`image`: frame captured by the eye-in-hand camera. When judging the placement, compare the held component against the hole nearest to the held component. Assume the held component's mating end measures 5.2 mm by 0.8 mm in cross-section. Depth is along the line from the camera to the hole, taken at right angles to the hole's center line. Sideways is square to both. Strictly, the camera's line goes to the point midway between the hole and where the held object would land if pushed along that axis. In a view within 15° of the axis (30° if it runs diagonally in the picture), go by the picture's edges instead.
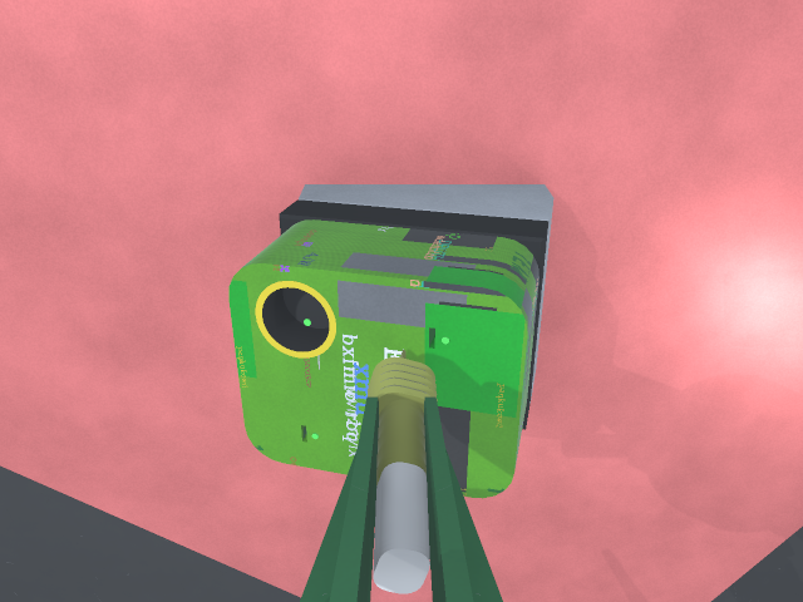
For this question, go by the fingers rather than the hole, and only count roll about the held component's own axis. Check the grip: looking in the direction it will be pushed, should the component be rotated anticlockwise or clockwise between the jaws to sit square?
It should be rotated anticlockwise between the jaws.

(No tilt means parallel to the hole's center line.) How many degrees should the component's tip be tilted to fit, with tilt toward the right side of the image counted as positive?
14°

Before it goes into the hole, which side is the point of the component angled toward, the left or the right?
It's angled toward the left.

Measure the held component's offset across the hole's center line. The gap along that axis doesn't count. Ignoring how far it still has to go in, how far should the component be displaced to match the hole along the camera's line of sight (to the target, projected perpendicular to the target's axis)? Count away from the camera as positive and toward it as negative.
-8.1 mm

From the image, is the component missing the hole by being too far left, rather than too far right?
Yes

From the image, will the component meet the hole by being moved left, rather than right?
No
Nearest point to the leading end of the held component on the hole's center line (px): [429, 342]
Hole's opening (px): [432, 338]
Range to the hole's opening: 17.5 cm
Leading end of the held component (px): [401, 358]
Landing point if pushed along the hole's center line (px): [403, 353]
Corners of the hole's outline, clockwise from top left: [429, 327], [435, 328], [434, 348], [428, 347]

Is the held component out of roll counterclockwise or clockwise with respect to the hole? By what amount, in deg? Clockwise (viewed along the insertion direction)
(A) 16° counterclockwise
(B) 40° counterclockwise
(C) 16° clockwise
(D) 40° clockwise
C

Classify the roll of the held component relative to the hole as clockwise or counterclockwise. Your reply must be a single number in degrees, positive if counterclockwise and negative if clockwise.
-16
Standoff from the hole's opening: 2.5 mm
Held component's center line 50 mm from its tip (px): [401, 491]
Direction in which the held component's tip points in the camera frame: [0.00, -0.45, 0.89]
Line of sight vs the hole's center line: 31°
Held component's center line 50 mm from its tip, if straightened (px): [336, 484]

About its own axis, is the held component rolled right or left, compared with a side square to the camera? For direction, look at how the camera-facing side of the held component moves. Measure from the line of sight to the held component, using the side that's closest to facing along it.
Right
